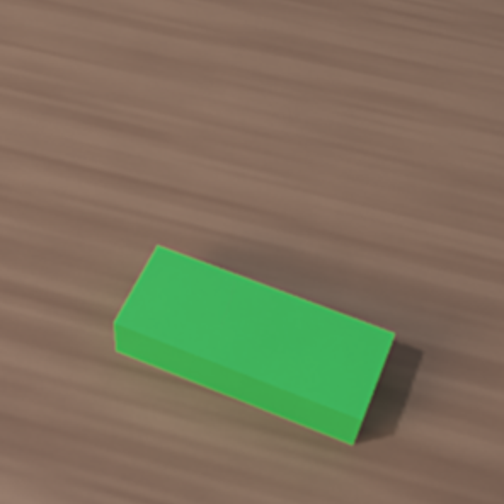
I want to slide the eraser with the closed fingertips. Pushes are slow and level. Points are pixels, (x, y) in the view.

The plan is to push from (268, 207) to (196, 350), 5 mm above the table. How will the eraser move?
It slides, and turns counterclockwise by about 40° (seen from above).
